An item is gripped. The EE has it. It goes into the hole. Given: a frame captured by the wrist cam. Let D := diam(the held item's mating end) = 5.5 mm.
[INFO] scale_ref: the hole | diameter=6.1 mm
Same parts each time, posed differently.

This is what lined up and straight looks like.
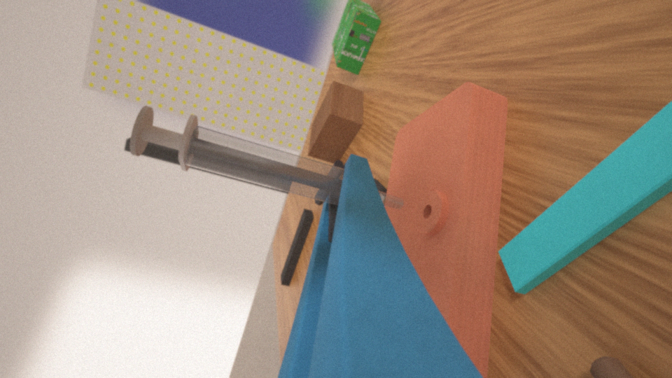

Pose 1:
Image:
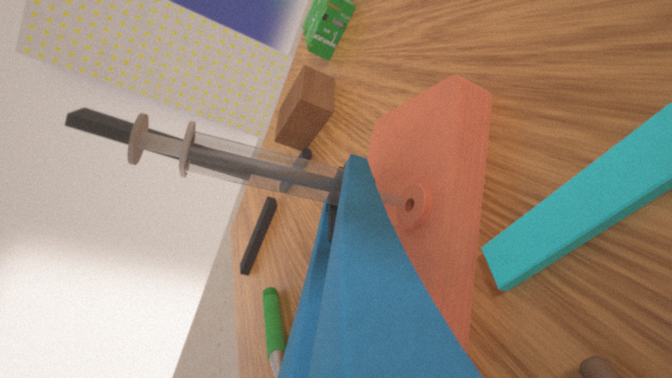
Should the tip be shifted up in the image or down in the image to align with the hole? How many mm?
down, 0.2 mm
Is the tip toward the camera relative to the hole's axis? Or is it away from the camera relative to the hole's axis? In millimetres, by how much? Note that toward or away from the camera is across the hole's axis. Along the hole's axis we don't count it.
away, 2.9 mm
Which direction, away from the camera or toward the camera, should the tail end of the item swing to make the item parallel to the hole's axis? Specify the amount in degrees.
toward, 4.0°
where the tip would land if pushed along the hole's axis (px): (405, 203)

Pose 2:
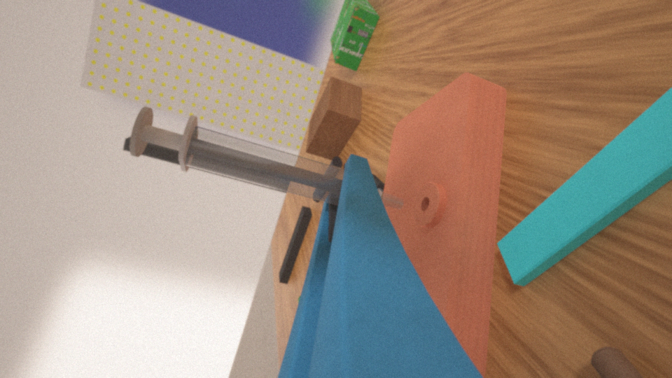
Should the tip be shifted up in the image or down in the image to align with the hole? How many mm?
up, 2.6 mm
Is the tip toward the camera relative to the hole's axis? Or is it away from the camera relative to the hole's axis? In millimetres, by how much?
away, 1.7 mm
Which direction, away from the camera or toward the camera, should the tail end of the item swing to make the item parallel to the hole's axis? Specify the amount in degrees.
away, 0.2°
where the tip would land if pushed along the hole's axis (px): (421, 209)

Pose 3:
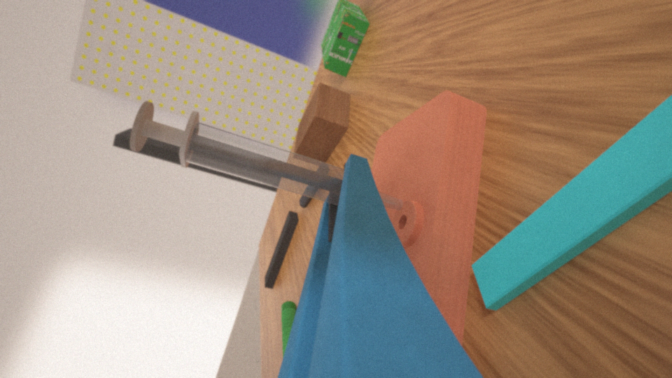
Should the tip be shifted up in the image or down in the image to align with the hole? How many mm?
down, 6.2 mm
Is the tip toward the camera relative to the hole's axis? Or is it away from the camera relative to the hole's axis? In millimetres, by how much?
away, 1.2 mm
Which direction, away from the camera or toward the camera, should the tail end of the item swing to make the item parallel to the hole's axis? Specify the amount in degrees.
0.0°
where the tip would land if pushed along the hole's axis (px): (405, 206)

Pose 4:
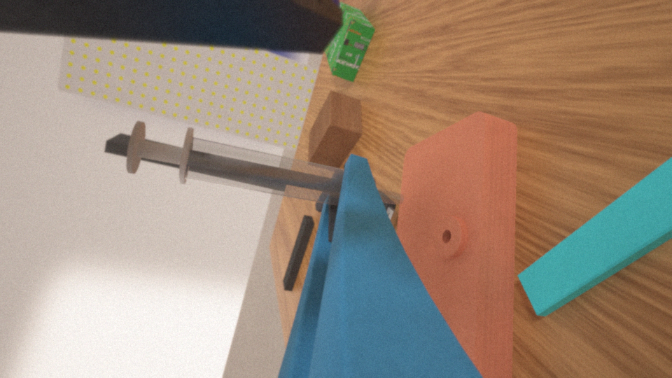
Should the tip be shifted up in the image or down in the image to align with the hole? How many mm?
down, 11.1 mm
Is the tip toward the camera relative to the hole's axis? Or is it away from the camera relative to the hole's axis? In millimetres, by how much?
toward, 2.7 mm
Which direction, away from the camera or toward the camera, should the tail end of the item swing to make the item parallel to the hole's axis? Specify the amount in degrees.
away, 1.4°
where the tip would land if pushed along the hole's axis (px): (455, 212)

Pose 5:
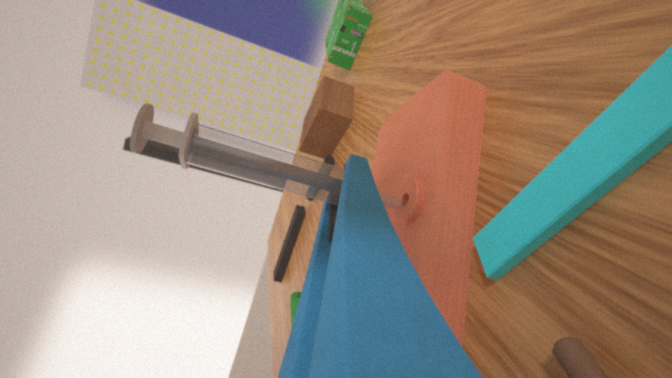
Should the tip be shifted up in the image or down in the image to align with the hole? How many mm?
up, 2.4 mm
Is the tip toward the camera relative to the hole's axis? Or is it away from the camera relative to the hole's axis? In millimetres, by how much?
toward, 2.1 mm
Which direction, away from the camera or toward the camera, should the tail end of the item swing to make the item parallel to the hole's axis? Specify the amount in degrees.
away, 0.5°
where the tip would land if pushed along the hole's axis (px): (405, 206)

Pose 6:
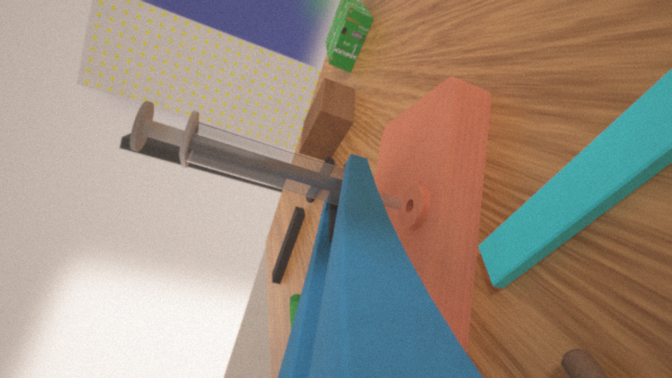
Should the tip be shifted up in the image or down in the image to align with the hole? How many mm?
up, 0.7 mm
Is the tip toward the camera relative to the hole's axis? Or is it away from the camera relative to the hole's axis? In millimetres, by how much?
toward, 0.9 mm
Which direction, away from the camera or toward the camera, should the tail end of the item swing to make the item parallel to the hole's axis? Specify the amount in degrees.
away, 0.7°
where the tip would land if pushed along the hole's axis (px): (409, 208)

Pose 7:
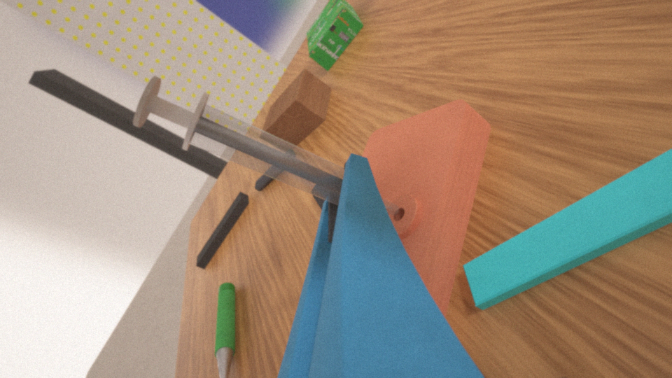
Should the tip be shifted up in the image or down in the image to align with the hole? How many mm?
down, 0.5 mm
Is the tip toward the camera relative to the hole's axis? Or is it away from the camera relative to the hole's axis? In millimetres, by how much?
away, 1.1 mm
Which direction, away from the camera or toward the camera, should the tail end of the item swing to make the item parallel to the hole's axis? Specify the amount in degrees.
toward, 5.0°
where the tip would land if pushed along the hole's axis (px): (398, 212)
